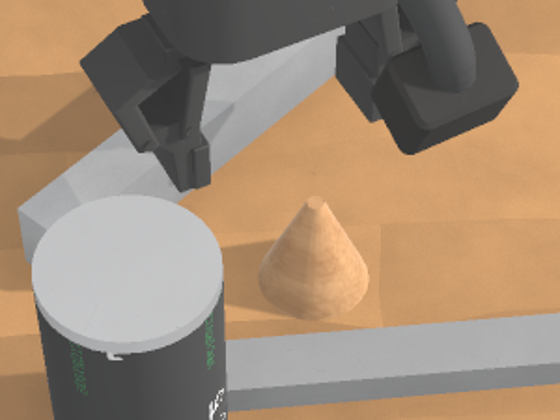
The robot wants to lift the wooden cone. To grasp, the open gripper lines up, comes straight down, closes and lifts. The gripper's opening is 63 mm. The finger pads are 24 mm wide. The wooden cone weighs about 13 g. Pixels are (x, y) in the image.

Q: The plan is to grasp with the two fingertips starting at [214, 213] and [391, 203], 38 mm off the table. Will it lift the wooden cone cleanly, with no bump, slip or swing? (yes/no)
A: yes
